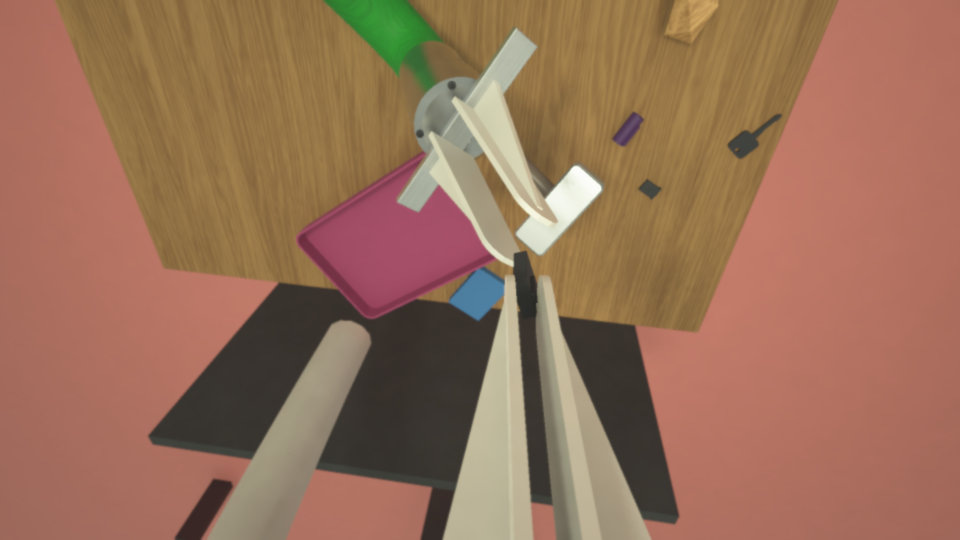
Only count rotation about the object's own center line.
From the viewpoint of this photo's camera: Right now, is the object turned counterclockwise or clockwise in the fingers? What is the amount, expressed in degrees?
17.8° counterclockwise
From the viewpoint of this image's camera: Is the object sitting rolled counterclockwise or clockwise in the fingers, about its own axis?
Counterclockwise
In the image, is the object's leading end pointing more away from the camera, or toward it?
Away
